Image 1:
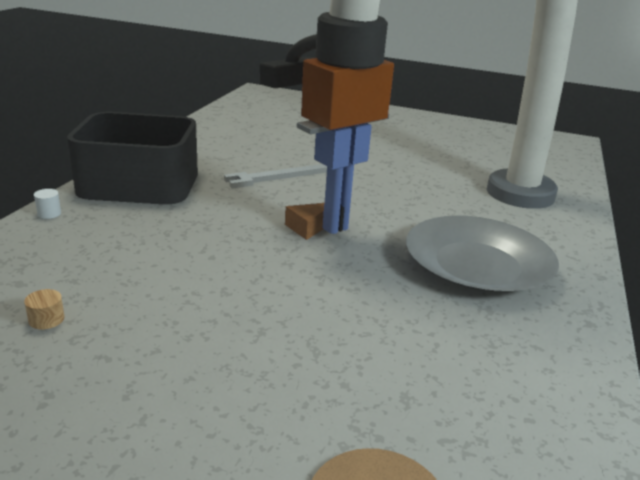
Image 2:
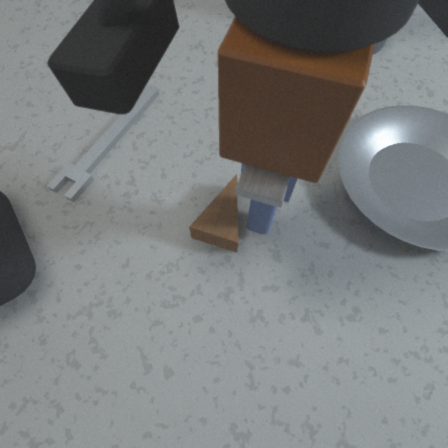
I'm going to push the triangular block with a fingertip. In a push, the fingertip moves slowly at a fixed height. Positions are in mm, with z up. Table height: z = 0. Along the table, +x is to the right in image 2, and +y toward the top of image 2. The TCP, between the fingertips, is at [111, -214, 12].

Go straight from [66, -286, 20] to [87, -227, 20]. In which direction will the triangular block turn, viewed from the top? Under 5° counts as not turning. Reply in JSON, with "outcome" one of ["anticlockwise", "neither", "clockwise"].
{"outcome": "anticlockwise"}
